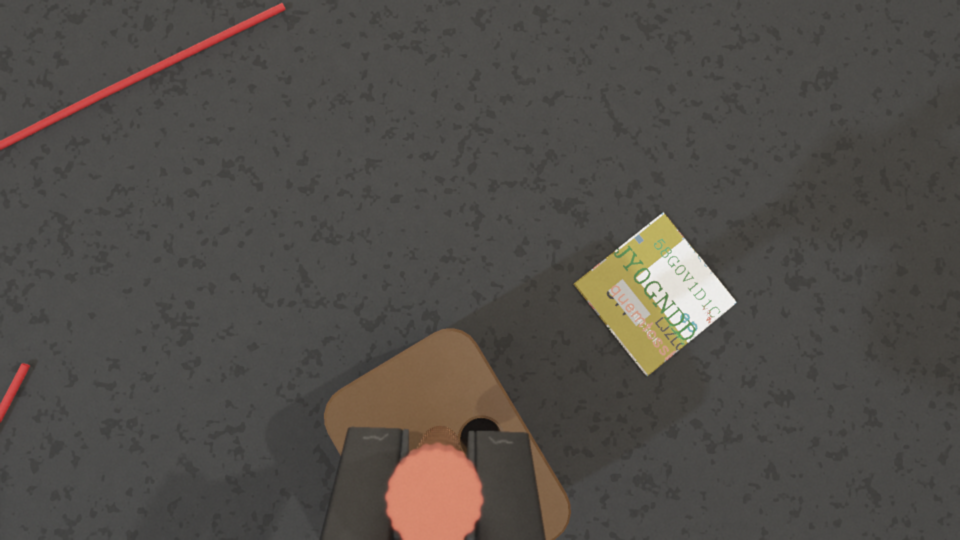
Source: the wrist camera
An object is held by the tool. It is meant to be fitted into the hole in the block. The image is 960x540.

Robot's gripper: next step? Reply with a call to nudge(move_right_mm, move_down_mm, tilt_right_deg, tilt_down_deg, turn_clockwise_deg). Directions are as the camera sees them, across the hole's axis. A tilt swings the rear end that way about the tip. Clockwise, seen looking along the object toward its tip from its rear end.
nudge(10.6, 0.2, 0, 4, 0)

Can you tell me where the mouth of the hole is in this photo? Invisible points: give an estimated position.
(481, 439)

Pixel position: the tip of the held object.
(439, 445)

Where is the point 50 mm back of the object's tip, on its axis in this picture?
(437, 470)

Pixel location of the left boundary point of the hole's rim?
(460, 439)

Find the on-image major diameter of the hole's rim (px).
43 px

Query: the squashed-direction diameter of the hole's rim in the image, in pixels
42 px

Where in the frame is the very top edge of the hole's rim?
(481, 418)

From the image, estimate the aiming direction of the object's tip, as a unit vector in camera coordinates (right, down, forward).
[-0.04, 0.19, 0.98]

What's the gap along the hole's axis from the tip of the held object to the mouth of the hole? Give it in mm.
Unclear when looking along the axis: roughly 5 to 24 mm. A look from the side would settle it.

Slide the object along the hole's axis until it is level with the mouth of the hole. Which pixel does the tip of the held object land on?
(440, 439)

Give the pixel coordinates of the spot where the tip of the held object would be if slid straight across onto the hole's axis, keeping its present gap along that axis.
(483, 446)
